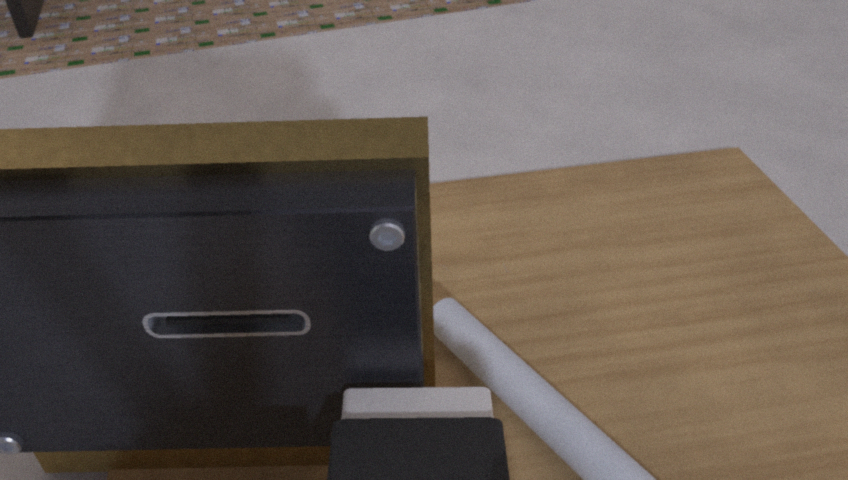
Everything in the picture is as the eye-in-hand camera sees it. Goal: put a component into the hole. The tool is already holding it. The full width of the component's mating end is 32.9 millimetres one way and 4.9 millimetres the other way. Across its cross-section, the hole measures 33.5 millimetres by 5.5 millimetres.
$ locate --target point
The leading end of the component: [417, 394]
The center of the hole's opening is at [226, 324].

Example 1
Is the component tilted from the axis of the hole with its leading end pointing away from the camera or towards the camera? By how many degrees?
0°
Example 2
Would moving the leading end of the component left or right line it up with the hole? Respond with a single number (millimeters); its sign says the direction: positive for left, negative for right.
43.0
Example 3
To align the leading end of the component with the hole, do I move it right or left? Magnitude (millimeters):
left, 43.0 mm
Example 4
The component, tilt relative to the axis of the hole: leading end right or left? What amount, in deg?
left, 1°
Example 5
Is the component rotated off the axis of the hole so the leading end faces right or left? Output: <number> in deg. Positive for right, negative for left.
-1
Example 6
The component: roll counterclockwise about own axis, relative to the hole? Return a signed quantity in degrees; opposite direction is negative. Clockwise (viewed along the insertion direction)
-2
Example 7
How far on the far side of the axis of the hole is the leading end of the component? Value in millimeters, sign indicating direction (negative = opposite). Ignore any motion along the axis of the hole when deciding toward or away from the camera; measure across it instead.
12.3
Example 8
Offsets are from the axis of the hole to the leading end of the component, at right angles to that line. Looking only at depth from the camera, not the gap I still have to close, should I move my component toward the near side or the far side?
Toward the near side.
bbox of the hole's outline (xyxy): [147, 313, 305, 334]
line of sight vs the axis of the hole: 46°
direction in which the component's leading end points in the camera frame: [-0.01, -0.61, 0.79]
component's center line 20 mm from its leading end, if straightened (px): [416, 471]
